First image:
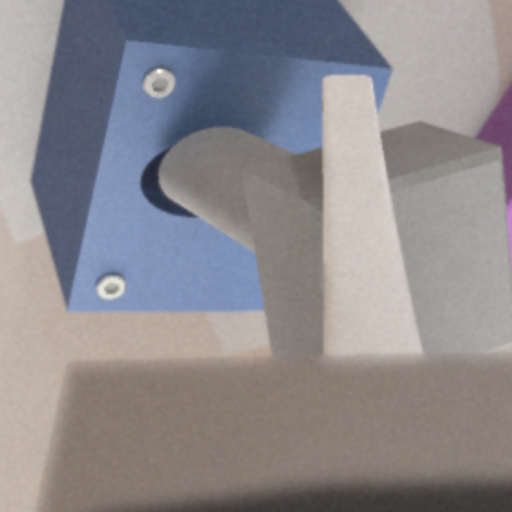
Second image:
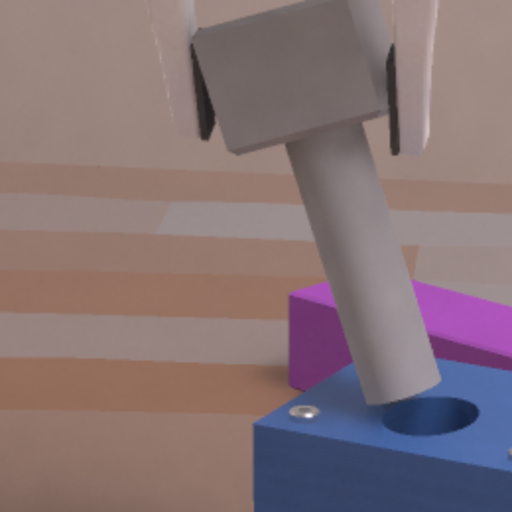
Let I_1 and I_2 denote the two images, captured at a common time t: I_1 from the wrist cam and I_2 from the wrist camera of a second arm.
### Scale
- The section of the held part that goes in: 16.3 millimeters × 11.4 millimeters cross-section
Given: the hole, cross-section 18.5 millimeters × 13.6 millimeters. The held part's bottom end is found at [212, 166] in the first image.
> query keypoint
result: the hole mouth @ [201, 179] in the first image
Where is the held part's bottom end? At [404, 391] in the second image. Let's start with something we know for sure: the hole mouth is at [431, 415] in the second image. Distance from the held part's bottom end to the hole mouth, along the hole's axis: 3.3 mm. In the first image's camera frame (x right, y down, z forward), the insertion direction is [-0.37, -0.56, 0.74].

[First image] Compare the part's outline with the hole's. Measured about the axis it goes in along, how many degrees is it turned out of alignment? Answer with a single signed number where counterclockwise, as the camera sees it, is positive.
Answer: +17 degrees
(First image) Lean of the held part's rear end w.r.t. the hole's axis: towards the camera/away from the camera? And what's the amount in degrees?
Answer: 16° towards
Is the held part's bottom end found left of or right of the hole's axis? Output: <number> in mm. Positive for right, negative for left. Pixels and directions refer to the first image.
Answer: +2
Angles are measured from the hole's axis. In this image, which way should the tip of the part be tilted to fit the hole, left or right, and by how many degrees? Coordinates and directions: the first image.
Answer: Right, 14 degrees
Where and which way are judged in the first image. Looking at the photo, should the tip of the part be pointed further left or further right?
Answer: It should be pointed further right.
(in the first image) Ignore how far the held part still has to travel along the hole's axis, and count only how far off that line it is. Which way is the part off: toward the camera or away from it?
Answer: Toward the camera, 4 mm.
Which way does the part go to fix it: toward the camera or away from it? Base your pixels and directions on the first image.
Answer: Away from the camera, 4 mm.
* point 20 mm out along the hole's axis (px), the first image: [240, 260]
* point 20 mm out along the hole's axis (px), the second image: [433, 289]
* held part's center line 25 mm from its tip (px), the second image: [354, 231]
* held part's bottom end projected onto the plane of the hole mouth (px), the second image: [403, 411]
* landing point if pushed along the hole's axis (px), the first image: [206, 154]
